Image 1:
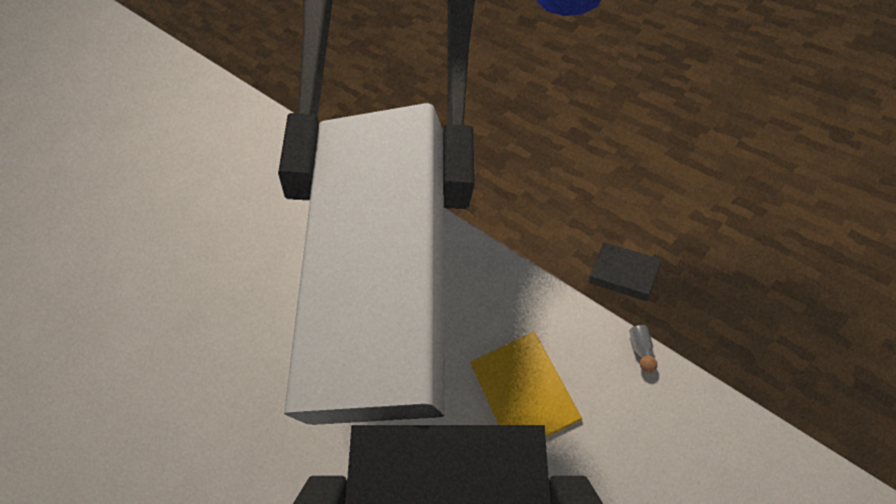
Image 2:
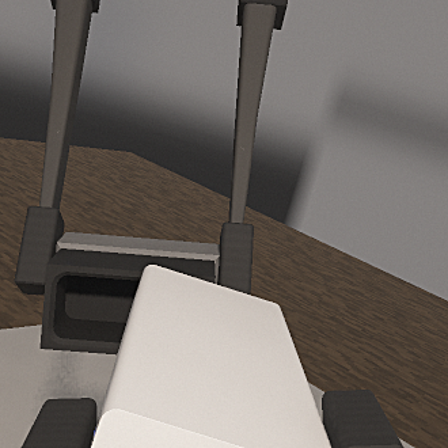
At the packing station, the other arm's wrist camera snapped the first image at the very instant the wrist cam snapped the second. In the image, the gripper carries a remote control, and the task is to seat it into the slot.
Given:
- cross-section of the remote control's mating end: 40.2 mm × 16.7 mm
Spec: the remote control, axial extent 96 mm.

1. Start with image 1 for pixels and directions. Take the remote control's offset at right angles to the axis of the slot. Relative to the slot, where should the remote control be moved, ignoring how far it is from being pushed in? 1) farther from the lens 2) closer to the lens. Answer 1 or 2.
1

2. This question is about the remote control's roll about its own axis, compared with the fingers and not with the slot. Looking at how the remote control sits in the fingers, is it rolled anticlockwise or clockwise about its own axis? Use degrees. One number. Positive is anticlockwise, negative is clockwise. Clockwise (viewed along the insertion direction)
-19.3

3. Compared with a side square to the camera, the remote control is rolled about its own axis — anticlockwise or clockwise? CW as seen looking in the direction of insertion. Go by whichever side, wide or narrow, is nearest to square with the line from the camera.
Clockwise

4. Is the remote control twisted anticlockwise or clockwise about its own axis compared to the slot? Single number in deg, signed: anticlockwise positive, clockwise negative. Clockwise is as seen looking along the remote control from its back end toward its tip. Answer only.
-13.3

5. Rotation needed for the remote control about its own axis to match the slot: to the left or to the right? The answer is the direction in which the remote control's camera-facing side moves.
Right

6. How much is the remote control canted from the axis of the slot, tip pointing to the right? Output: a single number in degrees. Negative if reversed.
0.5
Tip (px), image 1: (365, 415)
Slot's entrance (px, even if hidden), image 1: (447, 434)
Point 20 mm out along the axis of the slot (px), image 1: (447, 360)
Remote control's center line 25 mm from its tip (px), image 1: (370, 325)
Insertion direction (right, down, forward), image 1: [0.00, 0.89, -0.47]
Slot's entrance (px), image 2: (127, 313)
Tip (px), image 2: (205, 312)
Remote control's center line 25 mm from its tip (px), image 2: (206, 342)
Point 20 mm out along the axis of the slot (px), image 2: (120, 335)
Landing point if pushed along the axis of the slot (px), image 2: (205, 307)
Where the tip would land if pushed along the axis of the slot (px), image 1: (364, 431)
